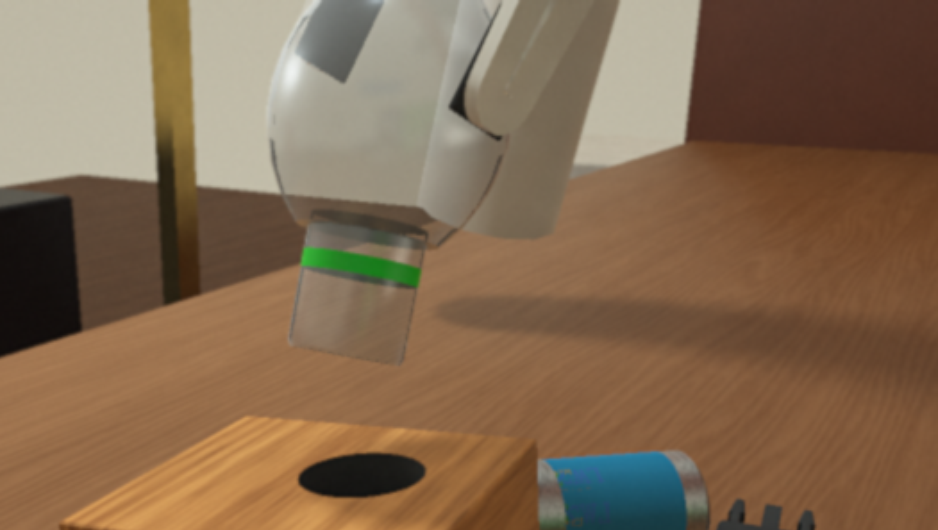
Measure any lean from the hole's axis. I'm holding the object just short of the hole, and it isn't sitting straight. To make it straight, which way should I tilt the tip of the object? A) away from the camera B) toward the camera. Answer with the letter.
A
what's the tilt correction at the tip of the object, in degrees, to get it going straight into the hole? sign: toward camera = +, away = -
-14°
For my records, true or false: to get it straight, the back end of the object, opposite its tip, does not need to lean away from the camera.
True
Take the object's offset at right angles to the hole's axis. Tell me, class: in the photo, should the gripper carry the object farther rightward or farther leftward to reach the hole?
It should carry it farther rightward.
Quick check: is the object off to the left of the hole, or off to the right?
It's off to the left.
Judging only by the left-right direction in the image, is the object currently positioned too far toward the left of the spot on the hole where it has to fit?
Yes
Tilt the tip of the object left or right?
Right
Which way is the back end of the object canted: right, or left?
It's canted right.
